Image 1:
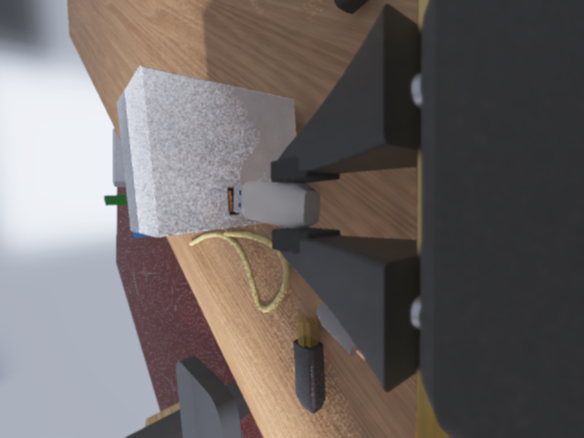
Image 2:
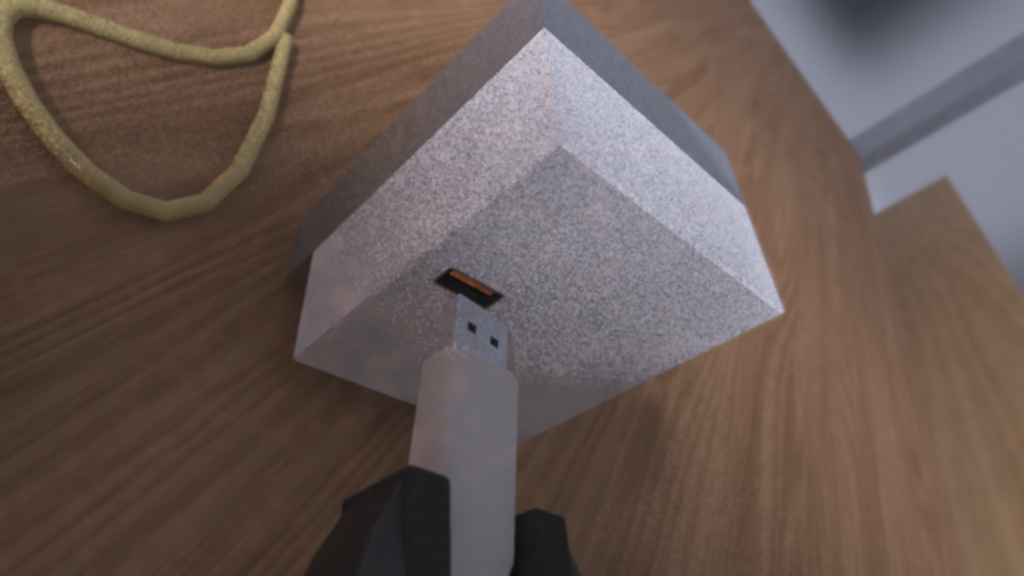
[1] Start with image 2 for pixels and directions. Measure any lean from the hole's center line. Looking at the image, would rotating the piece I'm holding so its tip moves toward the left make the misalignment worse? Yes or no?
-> No
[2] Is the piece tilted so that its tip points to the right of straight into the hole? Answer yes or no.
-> yes
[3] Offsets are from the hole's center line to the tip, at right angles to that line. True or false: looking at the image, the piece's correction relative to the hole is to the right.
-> False
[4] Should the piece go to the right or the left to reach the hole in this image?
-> The left
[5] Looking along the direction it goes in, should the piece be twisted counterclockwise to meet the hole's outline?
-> Yes.
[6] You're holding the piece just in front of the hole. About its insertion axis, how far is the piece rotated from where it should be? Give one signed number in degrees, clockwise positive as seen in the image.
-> +3°
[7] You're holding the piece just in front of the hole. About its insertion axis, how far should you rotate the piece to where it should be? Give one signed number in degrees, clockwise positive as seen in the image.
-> -3°
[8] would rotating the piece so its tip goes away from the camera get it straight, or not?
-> no
